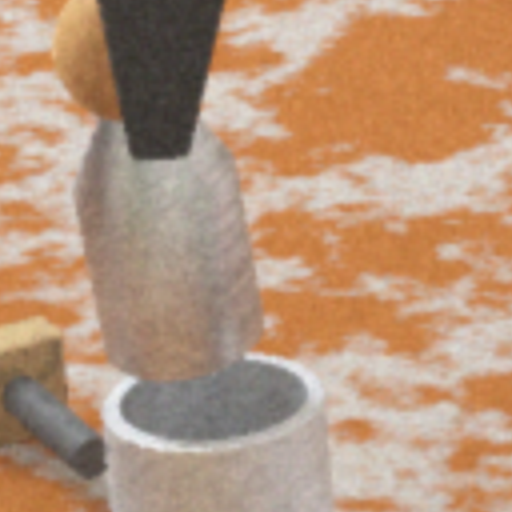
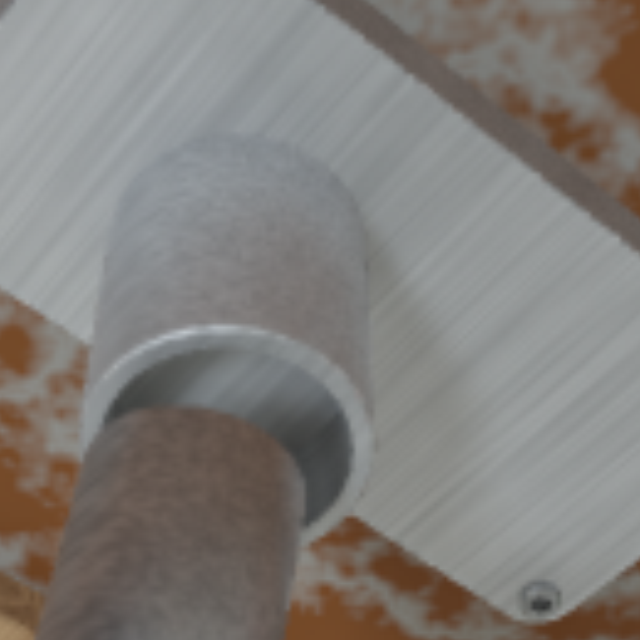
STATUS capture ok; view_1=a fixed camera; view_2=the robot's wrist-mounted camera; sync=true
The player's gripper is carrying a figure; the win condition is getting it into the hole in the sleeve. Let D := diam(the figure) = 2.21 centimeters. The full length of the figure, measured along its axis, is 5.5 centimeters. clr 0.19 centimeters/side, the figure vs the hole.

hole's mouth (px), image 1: (213, 398)
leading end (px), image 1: (185, 337)
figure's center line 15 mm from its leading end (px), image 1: (166, 243)
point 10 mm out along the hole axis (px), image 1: (207, 330)
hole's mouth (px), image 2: (225, 453)
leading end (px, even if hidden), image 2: (193, 484)
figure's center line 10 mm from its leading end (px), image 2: (177, 561)
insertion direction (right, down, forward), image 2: [0.07, -0.71, 0.71]
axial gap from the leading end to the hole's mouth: 0.83 cm
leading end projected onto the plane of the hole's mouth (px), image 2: (197, 432)
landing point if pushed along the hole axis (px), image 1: (190, 393)
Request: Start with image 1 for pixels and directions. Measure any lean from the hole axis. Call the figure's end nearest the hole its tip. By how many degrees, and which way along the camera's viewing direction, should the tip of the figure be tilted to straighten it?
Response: 8° toward the camera
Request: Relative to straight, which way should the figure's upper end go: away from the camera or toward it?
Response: Its upper end should go away from the camera.
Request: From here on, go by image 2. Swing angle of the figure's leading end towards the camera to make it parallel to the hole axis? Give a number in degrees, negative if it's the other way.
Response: -8
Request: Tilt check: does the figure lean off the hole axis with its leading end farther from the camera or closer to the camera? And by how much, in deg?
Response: 8° closer
